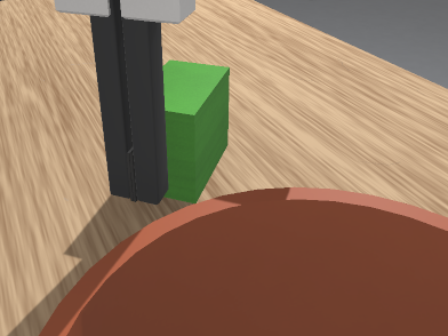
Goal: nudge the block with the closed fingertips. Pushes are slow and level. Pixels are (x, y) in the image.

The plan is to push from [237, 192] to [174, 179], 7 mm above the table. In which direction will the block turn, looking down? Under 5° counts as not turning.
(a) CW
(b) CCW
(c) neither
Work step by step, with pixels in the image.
In the image, it goes mostly left.
The center of mass is at [181, 126]. Projected to the push's height, it's at [182, 152].
The push's line passes below the center of mass.
Pushing left, below the center of mass, turns it clockwise.
Answer: a
